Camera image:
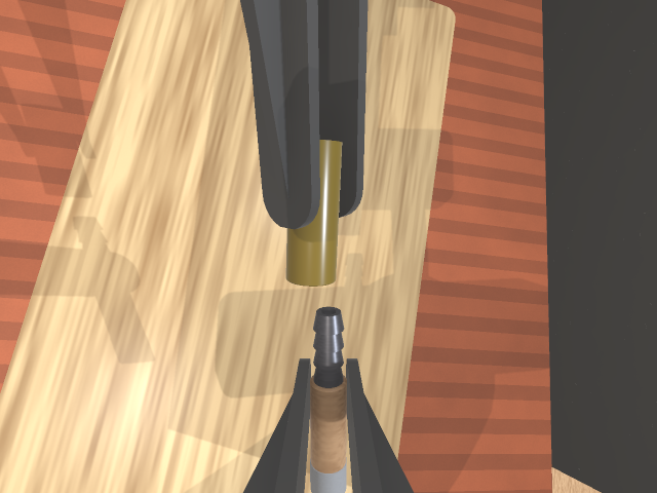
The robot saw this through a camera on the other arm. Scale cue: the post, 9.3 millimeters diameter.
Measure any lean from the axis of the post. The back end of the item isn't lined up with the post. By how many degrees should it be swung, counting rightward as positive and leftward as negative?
-2°
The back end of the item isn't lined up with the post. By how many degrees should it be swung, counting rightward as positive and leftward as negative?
-2°
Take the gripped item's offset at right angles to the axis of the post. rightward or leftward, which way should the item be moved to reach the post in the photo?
rightward
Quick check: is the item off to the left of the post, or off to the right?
It's off to the left.
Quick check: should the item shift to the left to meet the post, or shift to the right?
It should shift to the right.
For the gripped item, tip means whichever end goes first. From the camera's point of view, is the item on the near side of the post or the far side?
The far side.
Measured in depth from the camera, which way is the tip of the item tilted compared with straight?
Toward the camera
